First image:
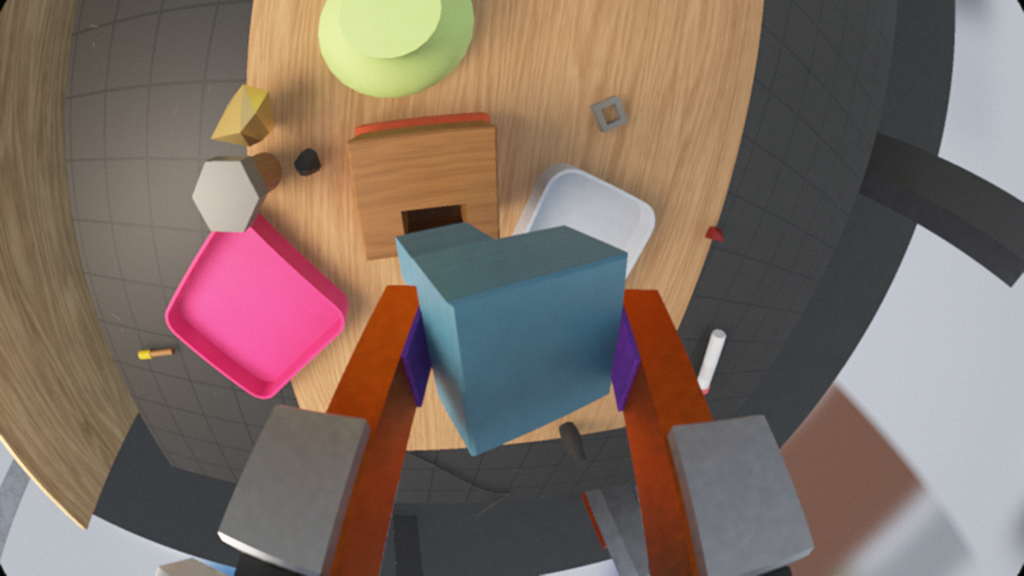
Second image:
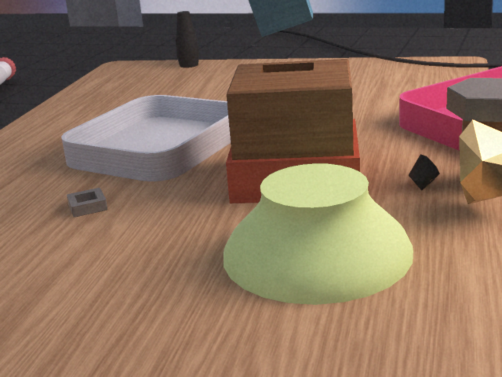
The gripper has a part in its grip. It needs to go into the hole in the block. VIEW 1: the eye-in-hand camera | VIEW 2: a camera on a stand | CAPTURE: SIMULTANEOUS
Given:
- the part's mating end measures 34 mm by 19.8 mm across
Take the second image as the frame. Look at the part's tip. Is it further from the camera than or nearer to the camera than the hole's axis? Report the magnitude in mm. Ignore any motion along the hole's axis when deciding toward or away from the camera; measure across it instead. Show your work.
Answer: The second image: leading end at (287, 23), hole at (287, 67)
The first image: leading end at (434, 249), hole at (435, 225)
Let g be the gap along the axis, d the offset away from the second image's camera, and s the offset to the right in the second image
s ≈ 1.7 mm
In the second image it looks 27.6 mm out along the axis: 0.97 g + 0.26 d = 27.6
In the first image it looks 11.1 mm out along the axis: 0.35 g + 0.94 d + 0.07 s = 11.1
Solving: g = 28.1 mm, d = 1.2 mm
Final answer: Further, 1.2 mm

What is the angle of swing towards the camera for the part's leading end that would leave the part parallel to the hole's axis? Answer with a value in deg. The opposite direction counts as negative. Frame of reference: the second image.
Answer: 4

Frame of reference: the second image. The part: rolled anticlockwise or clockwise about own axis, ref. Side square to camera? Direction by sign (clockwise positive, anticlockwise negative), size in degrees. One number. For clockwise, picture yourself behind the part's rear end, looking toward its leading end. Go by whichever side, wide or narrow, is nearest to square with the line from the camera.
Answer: 7

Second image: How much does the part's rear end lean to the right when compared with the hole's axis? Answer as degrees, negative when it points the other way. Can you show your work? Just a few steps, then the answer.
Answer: Leading end at (287, 23)
10 mm back along its center line: (282, 9)
If it were straight, that would be at (286, 8)
The difference has a component of 4.4 px to the left
At about 1.57 px/mm, that's 4.4 / 1.57 = 2.8 mm
Its rear end leans asin(2.8 / 10) = 16° that way, so its leading end points to the right
Final answer: -16
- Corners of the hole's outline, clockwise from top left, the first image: (400, 211), (466, 203), (468, 238), (406, 246)
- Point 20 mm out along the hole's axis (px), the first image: (436, 239)
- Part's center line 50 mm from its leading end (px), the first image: (477, 291)
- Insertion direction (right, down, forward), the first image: [-0.22, -0.50, 0.84]
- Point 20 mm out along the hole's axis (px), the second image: (285, 37)
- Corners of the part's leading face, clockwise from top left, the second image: (263, 27), (312, 11), (312, 19), (261, 37)
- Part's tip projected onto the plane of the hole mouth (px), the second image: (289, 66)
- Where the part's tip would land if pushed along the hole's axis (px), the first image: (432, 227)
